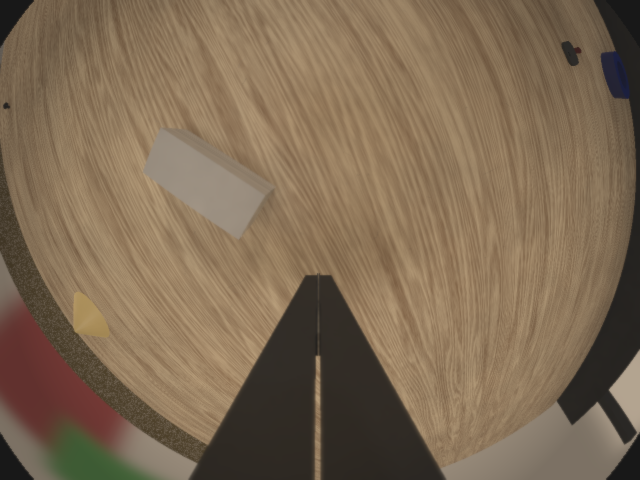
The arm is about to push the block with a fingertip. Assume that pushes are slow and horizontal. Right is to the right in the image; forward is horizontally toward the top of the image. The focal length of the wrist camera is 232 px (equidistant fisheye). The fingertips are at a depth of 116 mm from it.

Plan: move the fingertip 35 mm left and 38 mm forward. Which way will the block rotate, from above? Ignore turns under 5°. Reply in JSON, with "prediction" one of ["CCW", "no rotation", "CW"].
{"prediction": "no rotation"}

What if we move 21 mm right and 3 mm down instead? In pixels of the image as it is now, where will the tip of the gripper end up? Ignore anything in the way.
(358, 280)
